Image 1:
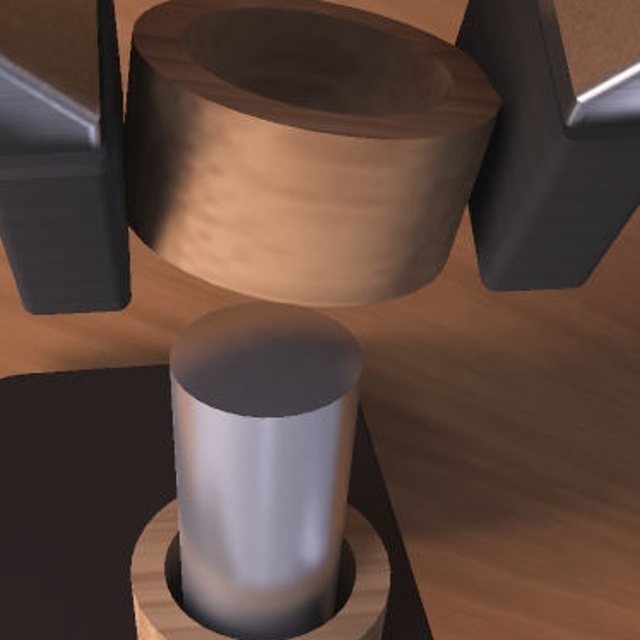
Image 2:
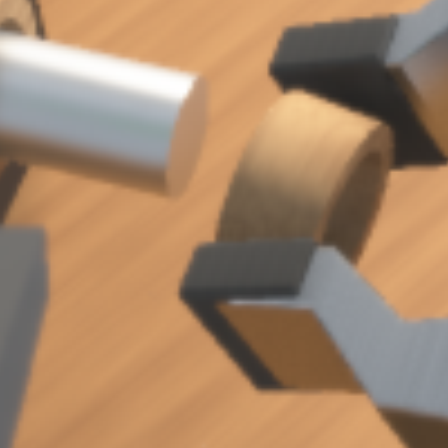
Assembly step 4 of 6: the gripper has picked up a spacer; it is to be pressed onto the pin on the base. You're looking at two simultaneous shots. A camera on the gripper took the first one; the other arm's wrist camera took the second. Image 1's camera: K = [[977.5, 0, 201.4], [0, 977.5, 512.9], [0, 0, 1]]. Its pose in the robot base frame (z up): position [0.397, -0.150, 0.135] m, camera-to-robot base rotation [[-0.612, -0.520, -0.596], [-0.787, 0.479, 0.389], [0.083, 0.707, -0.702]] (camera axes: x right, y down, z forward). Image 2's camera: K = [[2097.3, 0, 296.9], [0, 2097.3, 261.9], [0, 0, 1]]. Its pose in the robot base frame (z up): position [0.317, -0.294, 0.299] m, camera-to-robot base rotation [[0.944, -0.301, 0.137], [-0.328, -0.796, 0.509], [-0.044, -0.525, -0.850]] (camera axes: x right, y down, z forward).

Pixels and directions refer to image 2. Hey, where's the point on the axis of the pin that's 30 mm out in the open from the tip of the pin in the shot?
(397, 186)

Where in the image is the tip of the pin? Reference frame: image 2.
(188, 137)

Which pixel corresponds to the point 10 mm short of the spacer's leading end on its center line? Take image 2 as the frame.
(325, 214)

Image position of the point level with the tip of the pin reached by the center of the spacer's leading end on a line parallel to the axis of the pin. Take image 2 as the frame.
(187, 170)

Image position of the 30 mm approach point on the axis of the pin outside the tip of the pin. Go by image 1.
(276, 3)

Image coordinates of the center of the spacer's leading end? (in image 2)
(261, 188)

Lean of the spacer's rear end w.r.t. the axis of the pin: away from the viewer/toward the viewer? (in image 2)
Toward

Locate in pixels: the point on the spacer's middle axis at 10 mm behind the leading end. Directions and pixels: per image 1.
(308, 101)

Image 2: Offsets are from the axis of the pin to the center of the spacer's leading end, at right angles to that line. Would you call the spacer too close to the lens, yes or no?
No

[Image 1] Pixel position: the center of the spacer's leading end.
(284, 216)

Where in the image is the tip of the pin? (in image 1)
(266, 356)

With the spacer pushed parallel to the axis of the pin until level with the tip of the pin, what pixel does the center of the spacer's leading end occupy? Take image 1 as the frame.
(280, 322)

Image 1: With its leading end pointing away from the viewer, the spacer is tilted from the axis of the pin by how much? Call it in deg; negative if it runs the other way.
-2

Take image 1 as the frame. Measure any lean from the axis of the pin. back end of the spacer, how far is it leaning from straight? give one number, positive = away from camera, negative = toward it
+2°
